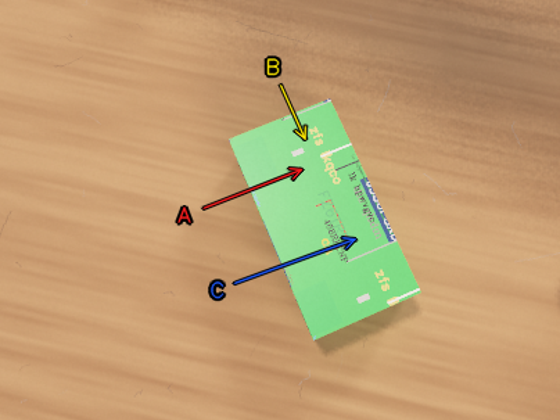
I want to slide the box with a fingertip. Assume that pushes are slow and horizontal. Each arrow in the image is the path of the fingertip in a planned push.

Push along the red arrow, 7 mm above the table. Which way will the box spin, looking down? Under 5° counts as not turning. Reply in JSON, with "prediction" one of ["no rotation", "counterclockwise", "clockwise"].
{"prediction": "clockwise"}
